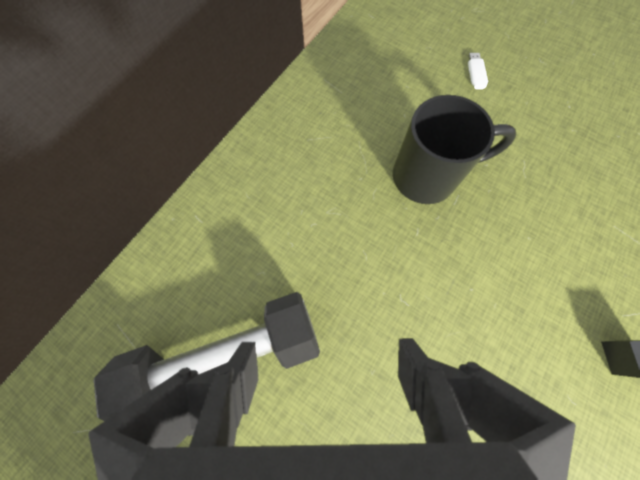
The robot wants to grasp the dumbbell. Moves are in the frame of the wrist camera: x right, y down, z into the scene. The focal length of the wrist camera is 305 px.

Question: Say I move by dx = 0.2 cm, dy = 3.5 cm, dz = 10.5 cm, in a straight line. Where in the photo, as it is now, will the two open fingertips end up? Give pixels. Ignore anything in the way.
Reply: (286, 352) and (368, 351)

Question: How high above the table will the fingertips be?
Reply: 2.7 cm

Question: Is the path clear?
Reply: No

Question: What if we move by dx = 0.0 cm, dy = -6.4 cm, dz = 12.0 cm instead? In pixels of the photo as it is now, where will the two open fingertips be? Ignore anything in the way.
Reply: (285, 233) and (362, 231)

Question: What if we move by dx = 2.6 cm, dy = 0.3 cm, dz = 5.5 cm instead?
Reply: (314, 332) and (416, 329)

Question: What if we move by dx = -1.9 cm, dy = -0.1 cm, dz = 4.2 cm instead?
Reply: (240, 331) and (349, 329)

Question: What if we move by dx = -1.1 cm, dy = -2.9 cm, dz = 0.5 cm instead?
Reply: (237, 297) and (372, 294)

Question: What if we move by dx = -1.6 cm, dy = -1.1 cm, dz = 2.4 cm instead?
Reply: (238, 324) and (358, 321)

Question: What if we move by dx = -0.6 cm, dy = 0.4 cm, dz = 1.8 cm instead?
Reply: (253, 354) and (378, 351)

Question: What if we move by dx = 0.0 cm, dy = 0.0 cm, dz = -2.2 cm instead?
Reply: (246, 381) and (411, 378)

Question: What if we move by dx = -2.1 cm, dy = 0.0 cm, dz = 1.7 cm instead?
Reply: (224, 348) and (350, 345)
